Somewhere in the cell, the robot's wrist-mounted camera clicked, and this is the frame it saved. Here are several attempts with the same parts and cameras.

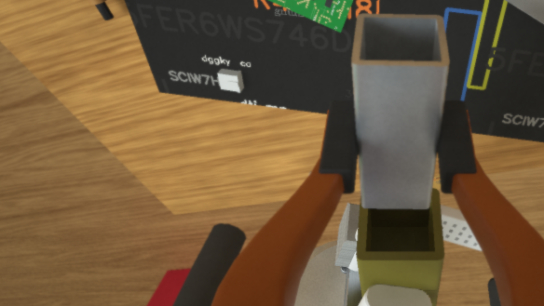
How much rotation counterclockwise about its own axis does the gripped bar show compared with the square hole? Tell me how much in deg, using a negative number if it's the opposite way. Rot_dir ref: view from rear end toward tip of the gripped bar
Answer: 0

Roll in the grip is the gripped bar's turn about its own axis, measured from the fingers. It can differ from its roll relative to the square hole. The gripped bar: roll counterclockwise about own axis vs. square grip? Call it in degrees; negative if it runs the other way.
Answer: 0

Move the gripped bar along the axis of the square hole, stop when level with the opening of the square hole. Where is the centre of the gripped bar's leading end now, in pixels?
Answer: [396, 206]

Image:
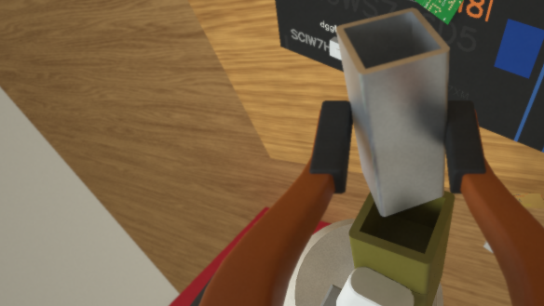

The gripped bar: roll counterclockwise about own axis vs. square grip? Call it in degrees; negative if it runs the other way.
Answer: 21

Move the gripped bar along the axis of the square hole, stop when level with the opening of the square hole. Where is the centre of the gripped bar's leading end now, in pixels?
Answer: [401, 199]

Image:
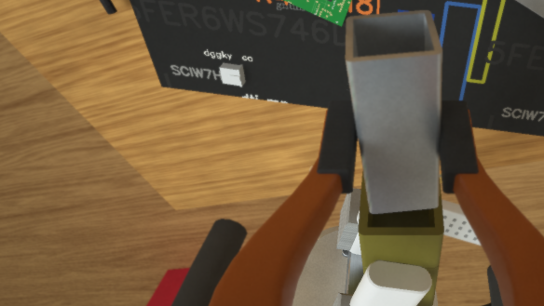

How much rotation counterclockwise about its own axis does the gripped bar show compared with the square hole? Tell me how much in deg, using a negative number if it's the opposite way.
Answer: 5

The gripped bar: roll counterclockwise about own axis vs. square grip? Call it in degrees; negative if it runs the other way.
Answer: 5

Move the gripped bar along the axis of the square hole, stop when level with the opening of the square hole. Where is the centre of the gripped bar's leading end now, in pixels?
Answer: [401, 206]

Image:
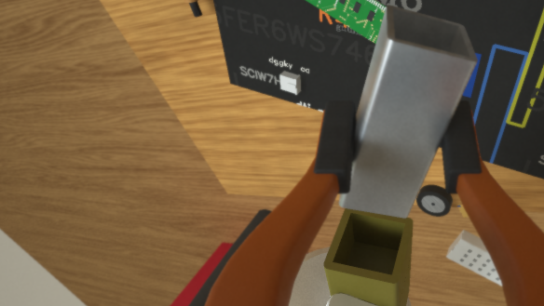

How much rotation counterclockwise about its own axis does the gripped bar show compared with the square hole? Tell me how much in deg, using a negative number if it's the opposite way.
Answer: 14

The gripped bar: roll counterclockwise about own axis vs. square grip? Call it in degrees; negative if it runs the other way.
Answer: 2

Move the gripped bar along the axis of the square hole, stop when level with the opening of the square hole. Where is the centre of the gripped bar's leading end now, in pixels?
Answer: [377, 247]

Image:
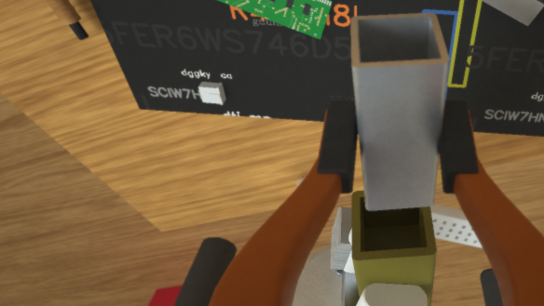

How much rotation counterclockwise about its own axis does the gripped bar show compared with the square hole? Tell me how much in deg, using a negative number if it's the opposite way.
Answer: 1

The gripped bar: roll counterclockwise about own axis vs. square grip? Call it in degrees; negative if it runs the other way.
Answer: 5

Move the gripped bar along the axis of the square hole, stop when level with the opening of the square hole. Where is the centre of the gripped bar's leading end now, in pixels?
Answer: [398, 213]

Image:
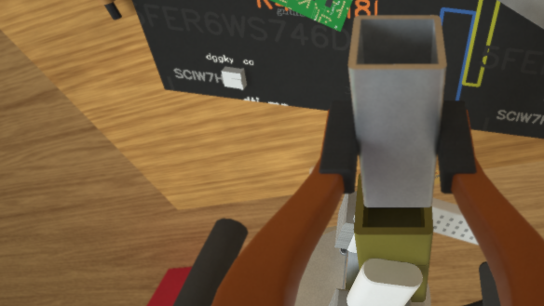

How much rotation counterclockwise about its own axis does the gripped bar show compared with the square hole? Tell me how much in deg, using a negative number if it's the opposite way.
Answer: 0

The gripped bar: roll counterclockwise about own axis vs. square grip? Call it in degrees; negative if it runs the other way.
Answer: 0

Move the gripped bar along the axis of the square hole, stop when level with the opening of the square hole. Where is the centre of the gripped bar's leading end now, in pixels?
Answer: [398, 216]

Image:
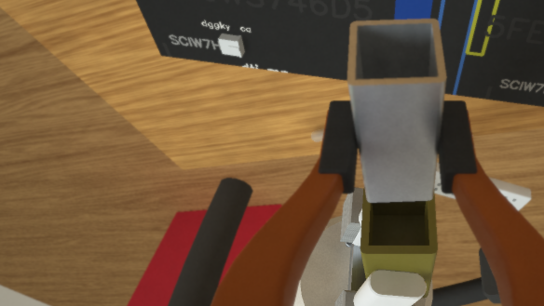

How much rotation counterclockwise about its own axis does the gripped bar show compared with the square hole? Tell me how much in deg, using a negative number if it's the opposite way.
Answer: 2

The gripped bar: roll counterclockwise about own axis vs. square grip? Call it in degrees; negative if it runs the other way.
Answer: 2

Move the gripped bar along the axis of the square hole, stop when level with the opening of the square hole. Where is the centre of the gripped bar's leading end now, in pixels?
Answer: [398, 210]

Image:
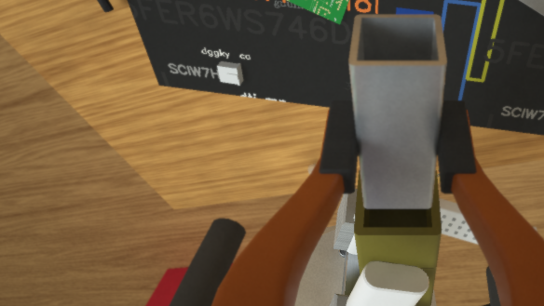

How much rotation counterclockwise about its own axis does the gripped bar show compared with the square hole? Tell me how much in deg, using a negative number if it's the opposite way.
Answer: 0

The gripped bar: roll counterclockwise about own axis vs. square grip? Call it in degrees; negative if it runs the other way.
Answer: 0

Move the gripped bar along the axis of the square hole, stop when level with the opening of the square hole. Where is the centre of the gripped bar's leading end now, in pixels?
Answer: [397, 198]
